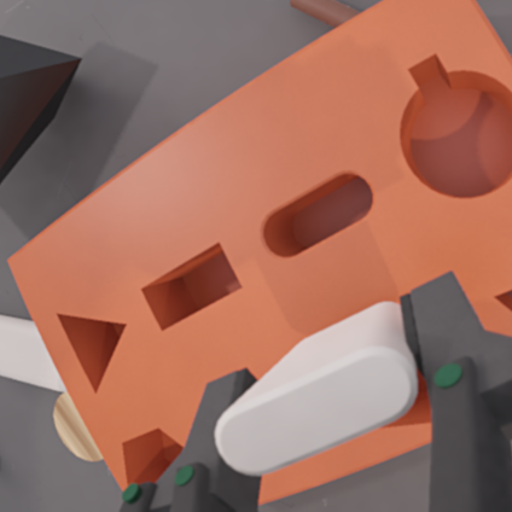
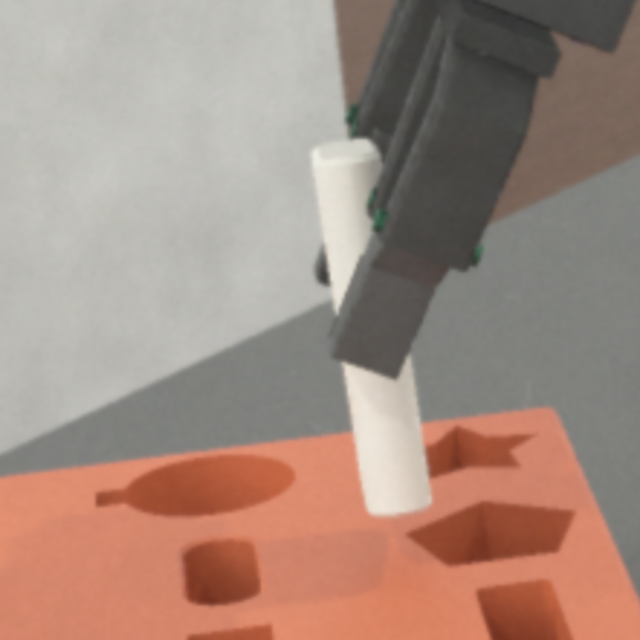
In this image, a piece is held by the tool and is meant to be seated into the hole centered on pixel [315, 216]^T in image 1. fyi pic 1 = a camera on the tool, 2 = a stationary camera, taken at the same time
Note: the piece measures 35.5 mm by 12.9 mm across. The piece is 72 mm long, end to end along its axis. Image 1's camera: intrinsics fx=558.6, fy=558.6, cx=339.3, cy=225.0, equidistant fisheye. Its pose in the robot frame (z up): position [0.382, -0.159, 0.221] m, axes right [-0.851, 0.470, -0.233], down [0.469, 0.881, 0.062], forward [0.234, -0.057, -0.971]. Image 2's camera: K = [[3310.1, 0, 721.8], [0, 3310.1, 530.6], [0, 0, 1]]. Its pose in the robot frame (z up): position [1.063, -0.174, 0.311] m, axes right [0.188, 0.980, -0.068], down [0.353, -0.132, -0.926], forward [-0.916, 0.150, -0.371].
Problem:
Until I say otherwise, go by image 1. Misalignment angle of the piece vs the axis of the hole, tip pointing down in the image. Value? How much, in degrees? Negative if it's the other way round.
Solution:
+5.7
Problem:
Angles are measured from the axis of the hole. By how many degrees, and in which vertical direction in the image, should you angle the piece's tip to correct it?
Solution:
5.7° up
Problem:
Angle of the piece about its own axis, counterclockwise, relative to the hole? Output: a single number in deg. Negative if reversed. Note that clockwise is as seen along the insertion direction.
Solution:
-1.2
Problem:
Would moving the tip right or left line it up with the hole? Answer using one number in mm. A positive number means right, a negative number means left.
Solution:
-13.7
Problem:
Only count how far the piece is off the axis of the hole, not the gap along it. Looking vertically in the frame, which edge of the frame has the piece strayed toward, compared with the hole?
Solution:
The bottom edge
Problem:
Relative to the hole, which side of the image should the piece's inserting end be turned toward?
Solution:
Right
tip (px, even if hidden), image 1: [351, 341]
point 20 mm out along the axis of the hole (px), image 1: [295, 219]
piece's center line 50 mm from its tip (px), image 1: [329, 383]
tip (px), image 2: [397, 500]
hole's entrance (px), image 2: [221, 569]
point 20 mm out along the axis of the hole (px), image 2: [208, 478]
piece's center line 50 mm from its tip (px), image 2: [361, 259]
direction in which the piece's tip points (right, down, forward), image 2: [0.12, 0.97, 0.23]
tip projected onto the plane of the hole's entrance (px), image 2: [403, 553]
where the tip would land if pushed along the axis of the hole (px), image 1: [359, 331]
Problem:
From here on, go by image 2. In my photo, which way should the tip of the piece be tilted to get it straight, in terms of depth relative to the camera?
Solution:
Away from the camera
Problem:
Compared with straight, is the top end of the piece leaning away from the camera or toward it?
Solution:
Away
